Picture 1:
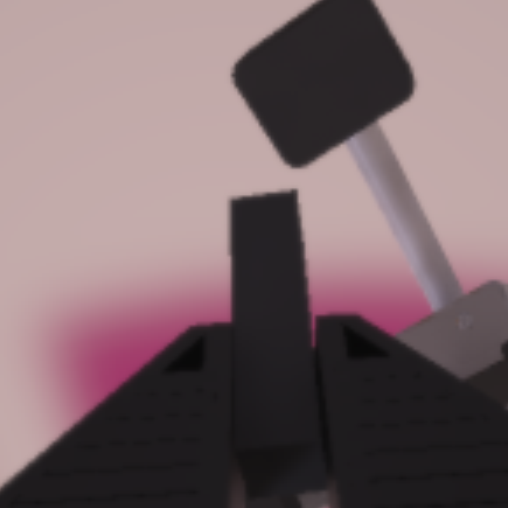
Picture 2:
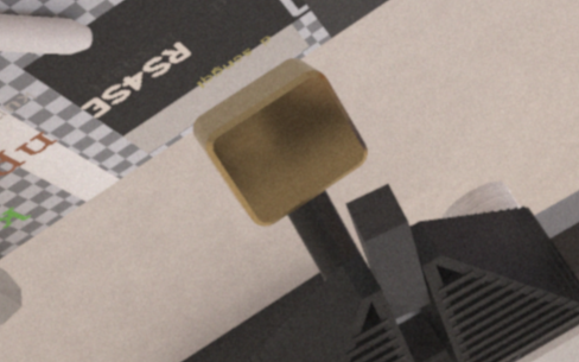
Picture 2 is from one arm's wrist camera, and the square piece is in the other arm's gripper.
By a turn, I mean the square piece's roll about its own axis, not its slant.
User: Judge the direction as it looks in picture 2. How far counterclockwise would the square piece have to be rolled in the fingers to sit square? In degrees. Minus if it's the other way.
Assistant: +4
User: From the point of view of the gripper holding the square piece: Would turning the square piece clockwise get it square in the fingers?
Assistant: Yes
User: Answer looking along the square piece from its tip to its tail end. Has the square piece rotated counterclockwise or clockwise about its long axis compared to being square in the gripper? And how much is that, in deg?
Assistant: Clockwise, 4°
